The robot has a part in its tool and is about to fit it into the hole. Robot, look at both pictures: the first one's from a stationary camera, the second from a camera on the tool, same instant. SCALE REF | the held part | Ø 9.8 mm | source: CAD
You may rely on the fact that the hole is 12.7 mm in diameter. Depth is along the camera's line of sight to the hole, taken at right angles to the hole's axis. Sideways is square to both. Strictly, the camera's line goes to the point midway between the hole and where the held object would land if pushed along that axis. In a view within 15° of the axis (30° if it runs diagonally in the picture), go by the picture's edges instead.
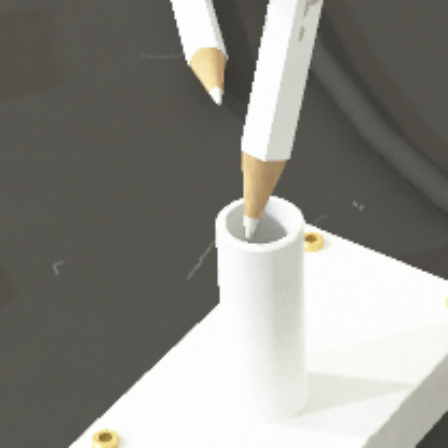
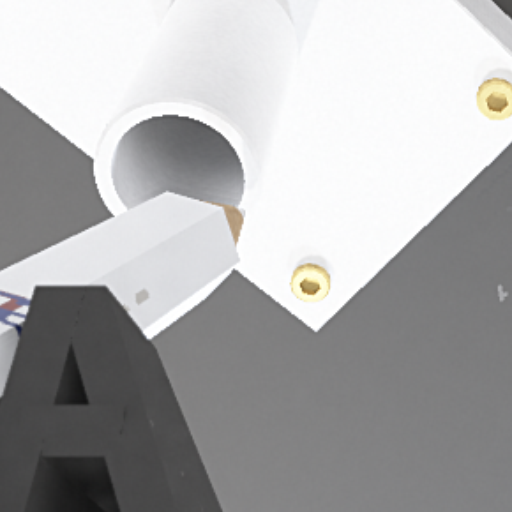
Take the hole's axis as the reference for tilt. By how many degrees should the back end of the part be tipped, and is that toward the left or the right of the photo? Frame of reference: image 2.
12.7°, toward the right.
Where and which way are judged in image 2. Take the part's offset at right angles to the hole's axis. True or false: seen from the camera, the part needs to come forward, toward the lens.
True
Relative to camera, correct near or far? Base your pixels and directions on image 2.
Near
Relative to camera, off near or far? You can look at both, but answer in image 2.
Far
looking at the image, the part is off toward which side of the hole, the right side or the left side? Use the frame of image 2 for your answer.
the right side
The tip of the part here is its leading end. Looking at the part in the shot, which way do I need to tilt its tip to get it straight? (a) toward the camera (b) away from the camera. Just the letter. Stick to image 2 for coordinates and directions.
a
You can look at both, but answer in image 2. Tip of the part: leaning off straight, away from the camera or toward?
Away
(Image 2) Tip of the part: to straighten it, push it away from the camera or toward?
Toward
